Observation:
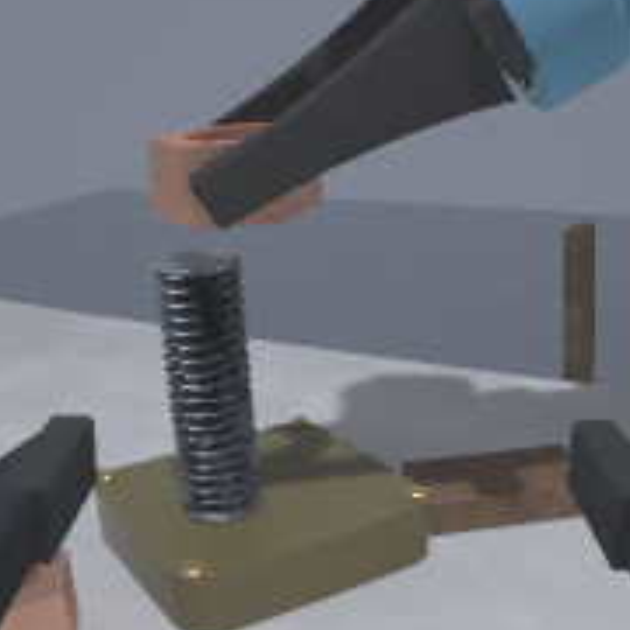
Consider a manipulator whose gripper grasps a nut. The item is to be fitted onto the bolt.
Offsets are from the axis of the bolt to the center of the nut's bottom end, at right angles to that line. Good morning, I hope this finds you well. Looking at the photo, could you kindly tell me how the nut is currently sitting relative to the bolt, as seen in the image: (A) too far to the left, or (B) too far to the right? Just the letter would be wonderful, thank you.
B

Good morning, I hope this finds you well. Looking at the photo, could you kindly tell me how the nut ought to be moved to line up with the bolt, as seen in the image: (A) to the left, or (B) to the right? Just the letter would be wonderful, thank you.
A

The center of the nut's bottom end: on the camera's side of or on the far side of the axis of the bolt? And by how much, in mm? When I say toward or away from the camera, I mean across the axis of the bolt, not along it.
Unclear from this view: somewhere between 14.0 mm to the camera's side and 4.0 mm to the far side. A closer look or another angle would help.
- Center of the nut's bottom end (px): x=237, y=210
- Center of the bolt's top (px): x=197, y=258
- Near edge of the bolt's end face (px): x=197, y=268
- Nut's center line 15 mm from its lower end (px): x=233, y=154
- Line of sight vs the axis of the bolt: 77 degrees
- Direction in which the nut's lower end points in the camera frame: [0.06, 0.97, 0.25]
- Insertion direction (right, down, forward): [0.06, 0.97, 0.23]
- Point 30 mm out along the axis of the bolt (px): x=187, y=146
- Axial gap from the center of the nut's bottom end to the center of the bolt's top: 12.3 mm
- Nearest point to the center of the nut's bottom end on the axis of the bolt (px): x=193, y=213
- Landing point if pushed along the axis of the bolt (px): x=241, y=256
